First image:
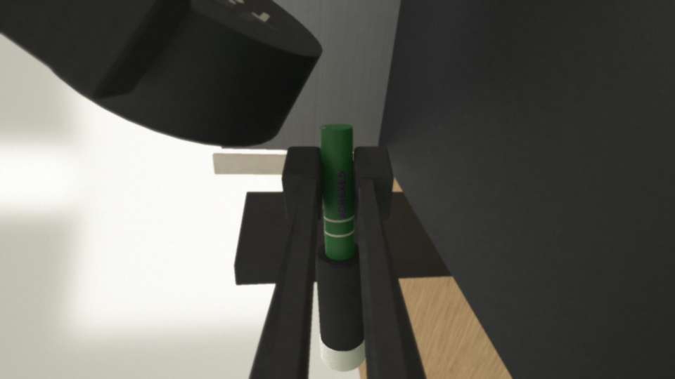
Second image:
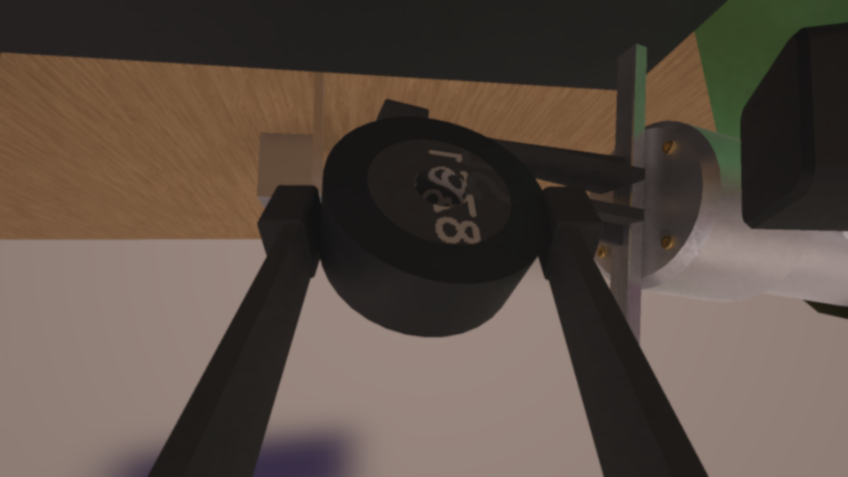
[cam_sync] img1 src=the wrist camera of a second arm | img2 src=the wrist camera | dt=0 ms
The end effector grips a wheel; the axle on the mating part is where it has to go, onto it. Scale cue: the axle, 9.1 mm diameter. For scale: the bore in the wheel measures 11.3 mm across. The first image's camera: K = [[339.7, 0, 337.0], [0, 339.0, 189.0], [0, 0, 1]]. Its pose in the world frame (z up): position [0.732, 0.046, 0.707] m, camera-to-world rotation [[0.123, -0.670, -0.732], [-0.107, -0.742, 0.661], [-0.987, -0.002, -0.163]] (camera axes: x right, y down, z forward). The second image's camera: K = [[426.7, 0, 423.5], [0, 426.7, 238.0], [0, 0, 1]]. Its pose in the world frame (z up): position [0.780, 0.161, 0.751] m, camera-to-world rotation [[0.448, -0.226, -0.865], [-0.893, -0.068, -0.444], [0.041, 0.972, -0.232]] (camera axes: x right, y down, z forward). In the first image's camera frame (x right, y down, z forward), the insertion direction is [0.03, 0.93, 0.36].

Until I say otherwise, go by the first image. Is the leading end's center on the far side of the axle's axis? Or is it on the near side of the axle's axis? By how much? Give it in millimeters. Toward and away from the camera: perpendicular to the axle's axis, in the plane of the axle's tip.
7.5 mm to the near side
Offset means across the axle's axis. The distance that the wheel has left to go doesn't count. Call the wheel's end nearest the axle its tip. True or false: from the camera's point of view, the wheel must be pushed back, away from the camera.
True
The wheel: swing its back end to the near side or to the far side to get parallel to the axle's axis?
Far side
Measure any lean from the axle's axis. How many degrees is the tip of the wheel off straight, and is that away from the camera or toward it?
19°, away from the camera
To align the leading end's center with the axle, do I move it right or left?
Right
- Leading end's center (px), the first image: (178, 79)
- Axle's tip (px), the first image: (335, 126)
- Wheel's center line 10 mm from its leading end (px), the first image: (193, 36)
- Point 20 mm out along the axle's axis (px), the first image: (333, 46)
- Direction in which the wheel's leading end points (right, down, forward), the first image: [-0.52, 0.72, 0.46]
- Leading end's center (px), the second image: (419, 248)
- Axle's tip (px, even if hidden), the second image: (382, 134)
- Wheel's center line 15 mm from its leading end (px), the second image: (434, 206)
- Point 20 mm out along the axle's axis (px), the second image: (374, 102)
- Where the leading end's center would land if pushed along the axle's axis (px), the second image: (420, 254)
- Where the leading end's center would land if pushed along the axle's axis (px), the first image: (190, 143)
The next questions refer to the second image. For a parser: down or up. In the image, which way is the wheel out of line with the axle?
down
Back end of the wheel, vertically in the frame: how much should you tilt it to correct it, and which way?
31°, down
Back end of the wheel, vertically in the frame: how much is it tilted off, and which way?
31°, up
